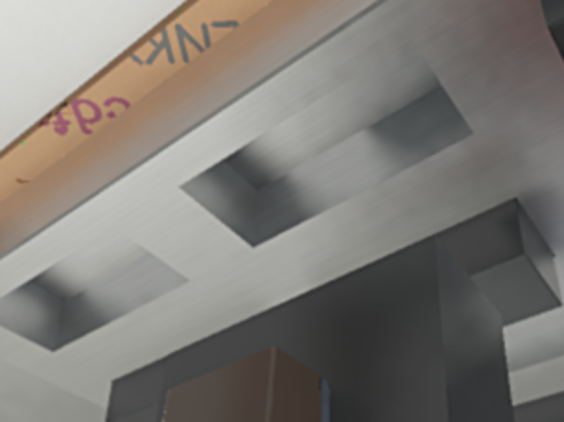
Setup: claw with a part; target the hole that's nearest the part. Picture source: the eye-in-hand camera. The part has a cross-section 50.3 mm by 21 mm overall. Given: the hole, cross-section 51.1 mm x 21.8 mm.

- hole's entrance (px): [319, 161]
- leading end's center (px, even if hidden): [325, 333]
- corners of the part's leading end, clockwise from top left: [171, 352], [433, 234], [497, 312], [250, 403]
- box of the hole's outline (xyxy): [177, 40, 474, 248]
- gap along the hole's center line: 36.7 mm
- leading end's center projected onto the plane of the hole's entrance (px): [325, 168]
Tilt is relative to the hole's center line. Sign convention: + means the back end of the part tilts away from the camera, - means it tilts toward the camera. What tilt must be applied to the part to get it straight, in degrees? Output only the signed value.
+2
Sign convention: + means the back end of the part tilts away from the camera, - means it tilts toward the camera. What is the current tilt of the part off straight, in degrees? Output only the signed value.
-2
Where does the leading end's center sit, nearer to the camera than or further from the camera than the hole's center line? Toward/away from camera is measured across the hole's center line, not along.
further
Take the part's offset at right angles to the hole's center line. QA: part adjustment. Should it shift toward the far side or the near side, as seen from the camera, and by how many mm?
Near side, 1.6 mm
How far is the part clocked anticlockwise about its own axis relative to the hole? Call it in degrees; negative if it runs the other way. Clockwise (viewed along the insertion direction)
0
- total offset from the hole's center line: 1.9 mm
